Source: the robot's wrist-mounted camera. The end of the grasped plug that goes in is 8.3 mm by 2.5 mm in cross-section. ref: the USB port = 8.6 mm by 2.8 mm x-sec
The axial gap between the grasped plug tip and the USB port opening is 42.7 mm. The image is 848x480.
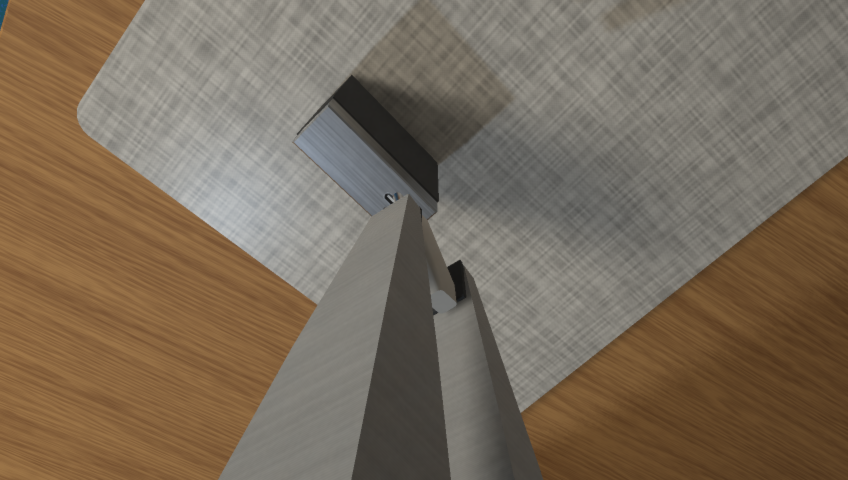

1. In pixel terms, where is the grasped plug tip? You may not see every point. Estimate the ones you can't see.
(402, 201)

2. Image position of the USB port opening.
(393, 202)

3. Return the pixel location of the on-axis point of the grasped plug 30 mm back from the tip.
(432, 278)

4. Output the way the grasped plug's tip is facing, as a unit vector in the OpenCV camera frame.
[-0.27, -0.69, 0.67]

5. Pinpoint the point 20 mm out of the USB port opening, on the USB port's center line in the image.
(390, 223)

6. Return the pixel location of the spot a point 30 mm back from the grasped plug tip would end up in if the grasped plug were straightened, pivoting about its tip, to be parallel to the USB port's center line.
(396, 246)

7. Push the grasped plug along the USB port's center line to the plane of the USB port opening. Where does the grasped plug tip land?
(408, 158)

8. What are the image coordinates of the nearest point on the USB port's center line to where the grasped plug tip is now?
(385, 253)

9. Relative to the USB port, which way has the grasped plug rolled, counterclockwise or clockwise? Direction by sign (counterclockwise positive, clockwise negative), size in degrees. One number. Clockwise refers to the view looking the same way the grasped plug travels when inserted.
-9.7

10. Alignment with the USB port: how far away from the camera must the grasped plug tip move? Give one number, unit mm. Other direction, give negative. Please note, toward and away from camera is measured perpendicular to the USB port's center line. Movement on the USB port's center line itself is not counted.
+17

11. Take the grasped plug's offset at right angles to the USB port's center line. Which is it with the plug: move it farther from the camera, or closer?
Move it farther from the camera, 17 mm.

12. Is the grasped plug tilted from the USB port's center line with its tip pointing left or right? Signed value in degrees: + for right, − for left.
-19.5

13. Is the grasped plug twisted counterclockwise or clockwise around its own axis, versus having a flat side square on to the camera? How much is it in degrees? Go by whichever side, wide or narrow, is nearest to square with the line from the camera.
Counterclockwise, 17.2 degrees

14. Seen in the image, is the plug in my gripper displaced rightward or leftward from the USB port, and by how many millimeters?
Rightward, 3 mm

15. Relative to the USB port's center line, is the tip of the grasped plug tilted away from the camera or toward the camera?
Toward

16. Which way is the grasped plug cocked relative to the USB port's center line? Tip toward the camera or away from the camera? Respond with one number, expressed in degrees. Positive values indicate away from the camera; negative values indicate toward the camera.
-18.3
